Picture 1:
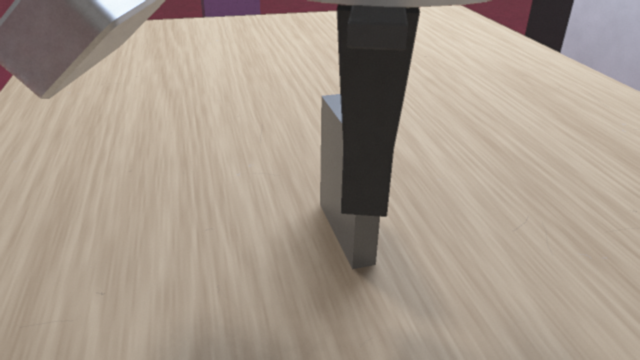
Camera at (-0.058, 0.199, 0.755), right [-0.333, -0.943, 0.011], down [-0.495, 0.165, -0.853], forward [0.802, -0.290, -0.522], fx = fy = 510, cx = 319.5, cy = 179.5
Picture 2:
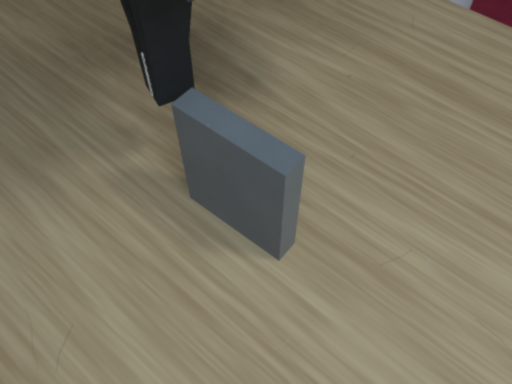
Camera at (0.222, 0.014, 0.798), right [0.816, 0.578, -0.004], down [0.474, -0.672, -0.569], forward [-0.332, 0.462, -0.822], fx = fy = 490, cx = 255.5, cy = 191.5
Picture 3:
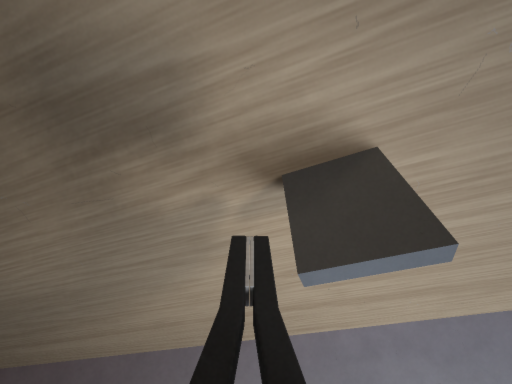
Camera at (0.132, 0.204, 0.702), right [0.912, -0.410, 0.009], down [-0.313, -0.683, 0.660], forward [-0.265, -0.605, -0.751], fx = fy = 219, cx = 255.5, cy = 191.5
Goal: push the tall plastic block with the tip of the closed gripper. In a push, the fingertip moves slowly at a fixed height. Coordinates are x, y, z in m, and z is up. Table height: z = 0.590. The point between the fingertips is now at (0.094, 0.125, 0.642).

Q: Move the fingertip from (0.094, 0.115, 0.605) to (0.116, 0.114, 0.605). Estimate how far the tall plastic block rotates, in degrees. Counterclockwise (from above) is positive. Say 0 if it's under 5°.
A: 0
